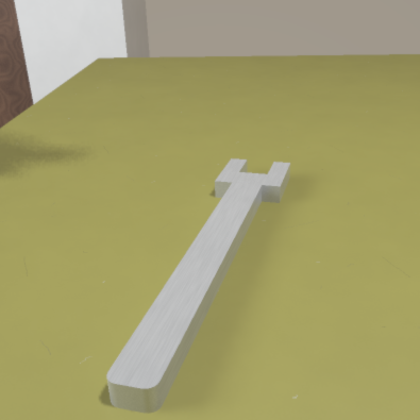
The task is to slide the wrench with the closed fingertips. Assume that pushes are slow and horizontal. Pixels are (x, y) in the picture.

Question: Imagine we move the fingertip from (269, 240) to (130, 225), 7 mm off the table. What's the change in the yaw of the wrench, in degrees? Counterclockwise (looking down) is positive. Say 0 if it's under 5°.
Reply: -26
